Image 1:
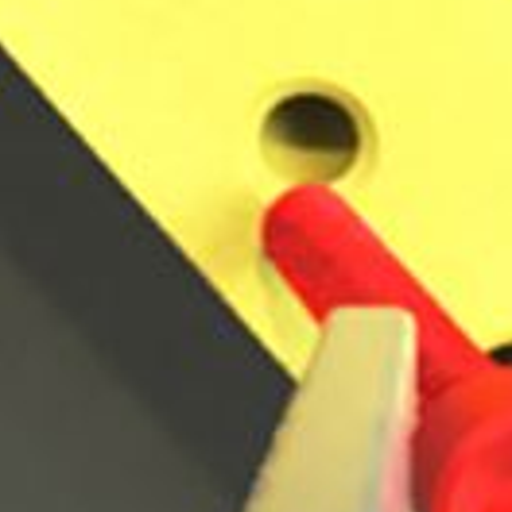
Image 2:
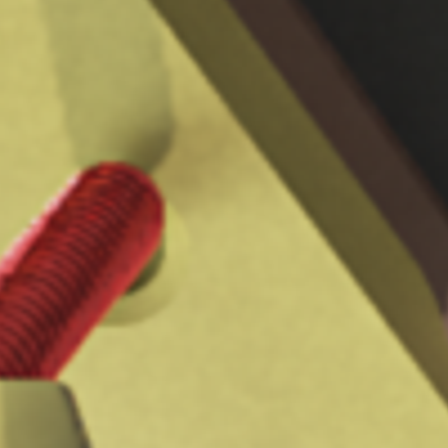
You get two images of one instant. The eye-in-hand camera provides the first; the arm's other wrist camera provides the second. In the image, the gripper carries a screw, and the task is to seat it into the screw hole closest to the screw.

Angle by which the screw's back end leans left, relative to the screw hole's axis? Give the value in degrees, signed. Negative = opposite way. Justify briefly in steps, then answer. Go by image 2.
Tip at (116, 209)
10 mm back along its center line: (65, 273)
If it were straight, that would be at (119, 274)
The difference has a component of 54.4 px left
At about 19.62 px/mm, that's 54.4 / 19.62 = 2.8 mm
Its back end leans asin(2.8 / 10) = 16° that way, so its tip points right
So: 16

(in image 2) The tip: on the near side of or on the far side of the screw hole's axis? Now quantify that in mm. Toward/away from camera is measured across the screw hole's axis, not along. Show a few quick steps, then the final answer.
Image 2: tip at (116, 209), screw hole at (111, 254)
Image 1: tip at (305, 228), screw hole at (307, 147)
Let g be the gap along the axis, d the offset away from image 2's camera, and s the offset to the right in image 2
s ≈ 0.4 mm
In image 2 it looks -2.4 mm out along the axis: 0.34 g + 0.94 d = -2.4
In image 1 it looks 4.8 mm out along the axis: 0.3 g - 0.93 d + 0.22 s = 4.8
Solving: g = 3.7 mm, d = -3.9 mm
So: near side, 3.9 mm
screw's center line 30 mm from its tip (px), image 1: (453, 406)
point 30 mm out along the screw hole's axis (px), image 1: (284, 324)
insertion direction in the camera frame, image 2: [0.05, -0.38, 0.92]
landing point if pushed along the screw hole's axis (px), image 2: (115, 188)
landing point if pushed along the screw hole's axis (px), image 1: (308, 208)

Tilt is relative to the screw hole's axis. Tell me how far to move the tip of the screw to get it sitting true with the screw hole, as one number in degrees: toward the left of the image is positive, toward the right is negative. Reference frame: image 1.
-16°
